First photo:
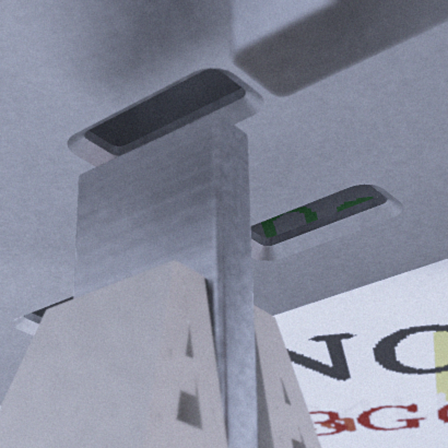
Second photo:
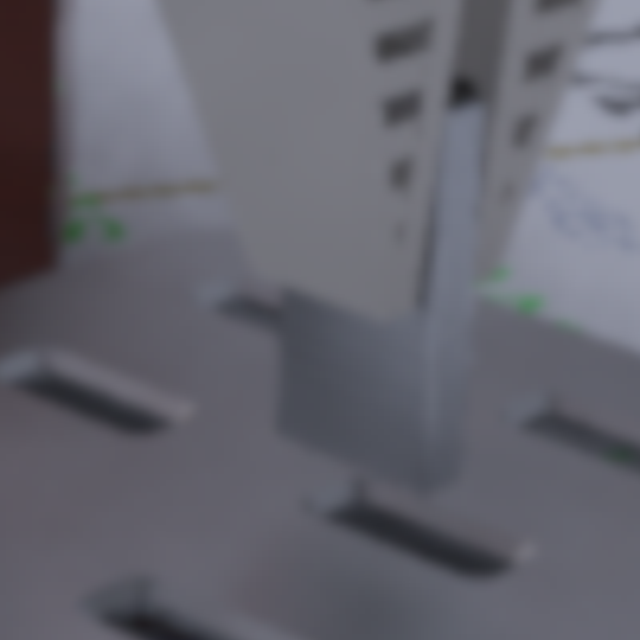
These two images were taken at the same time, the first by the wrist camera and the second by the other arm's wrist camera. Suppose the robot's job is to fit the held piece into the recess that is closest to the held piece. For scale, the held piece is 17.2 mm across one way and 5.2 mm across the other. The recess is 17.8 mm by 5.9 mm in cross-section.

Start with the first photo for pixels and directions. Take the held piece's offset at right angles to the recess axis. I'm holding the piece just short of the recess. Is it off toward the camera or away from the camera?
It's off toward the camera.
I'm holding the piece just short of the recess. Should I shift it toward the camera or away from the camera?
I should shift it away from the camera.
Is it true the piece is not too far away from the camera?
Yes
